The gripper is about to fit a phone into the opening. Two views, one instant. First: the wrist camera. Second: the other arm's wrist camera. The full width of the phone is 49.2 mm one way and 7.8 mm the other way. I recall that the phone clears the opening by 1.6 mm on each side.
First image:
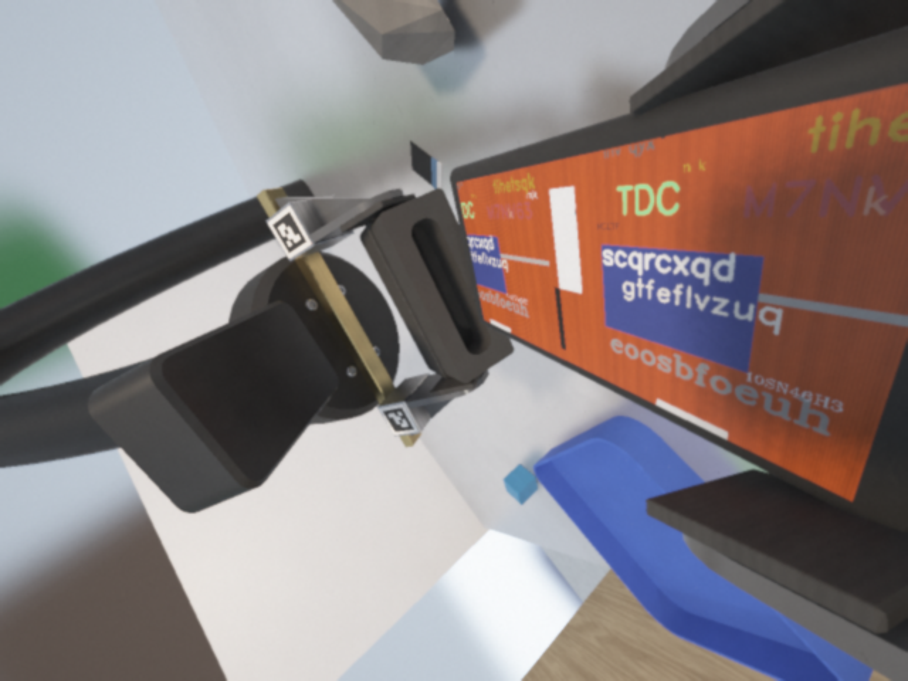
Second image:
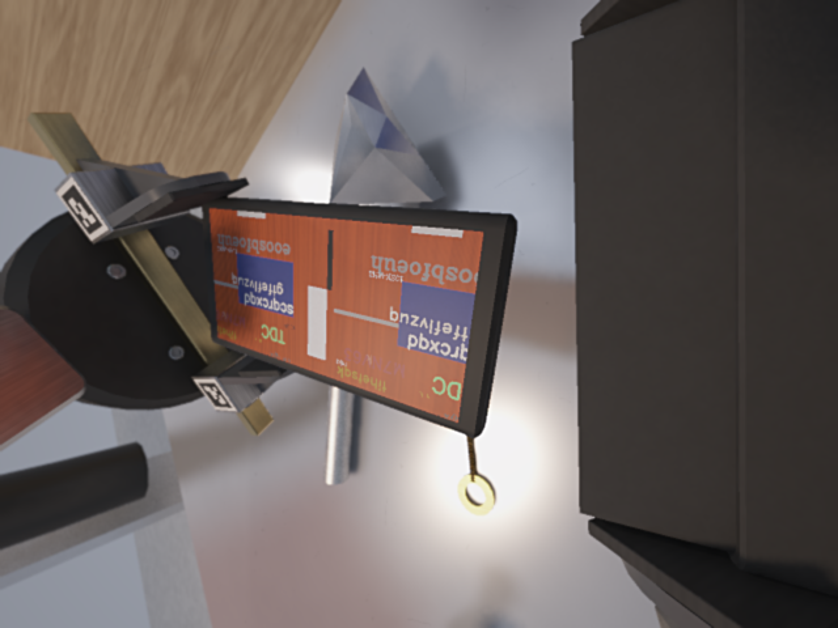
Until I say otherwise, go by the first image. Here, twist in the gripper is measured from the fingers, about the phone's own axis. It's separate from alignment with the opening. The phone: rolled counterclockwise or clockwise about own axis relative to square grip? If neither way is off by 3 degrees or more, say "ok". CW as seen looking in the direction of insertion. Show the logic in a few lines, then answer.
Across its tip, its midline runs from (459, 170) to (488, 319)
Square in the fingers, that would run from (483, 170) to (468, 324)
So it's rolled about 19° counterclockwise
Final answer: Counterclockwise
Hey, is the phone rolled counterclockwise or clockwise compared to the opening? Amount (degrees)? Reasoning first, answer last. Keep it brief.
Across its tip, its midline runs from (459, 170) to (488, 319)
Matched to the opening, that would run from (448, 174) to (497, 315)
So it's rolled about 8° clockwise
Final answer: 8 degrees clockwise
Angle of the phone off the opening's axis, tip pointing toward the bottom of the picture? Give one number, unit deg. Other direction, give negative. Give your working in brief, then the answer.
Tip at (475, 251)
50 mm back along its center line: (596, 271)
If it were straight, that would be at (593, 212)
The difference has a component of 57.7 px toward the bottom of the picture
At about 5.42 px/mm, that's 57.7 / 5.42 = 10.6 mm
Its tail end leans asin(10.6 / 50) = 12° that way, so its tip points toward the top of the picture
Final answer: -12
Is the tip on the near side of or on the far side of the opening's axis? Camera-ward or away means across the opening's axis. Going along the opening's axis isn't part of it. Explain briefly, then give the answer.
The first image: tip at (475, 251), opening at (453, 289)
The second image: tip at (498, 335), opening at (580, 285)
Let g be the gap along the axis, d the offset away from the first image's camera, and s the offset downward in the first image
s ≈ -10.6 mm
In the first image it looks 8.2 mm out along the axis: 0.38 g + 0.92 d + 0.1 s = 8.2
In the second image it looks 15.8 mm out along the axis: 1.0 g - 0.05 d + 0.01 s = 15.8
Solving: g = 16.1 mm, d = 3.4 mm
Final answer: Far side
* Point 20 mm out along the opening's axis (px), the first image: (478, 286)
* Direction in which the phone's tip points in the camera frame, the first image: [-0.41, -0.29, 0.86]
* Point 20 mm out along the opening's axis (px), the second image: (469, 290)
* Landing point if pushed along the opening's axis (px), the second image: (583, 337)
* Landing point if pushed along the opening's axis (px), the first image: (455, 258)
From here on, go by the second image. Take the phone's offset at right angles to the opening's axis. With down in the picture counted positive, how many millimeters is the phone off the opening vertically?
9.3 mm
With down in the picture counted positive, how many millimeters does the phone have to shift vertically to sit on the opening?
-9.3 mm
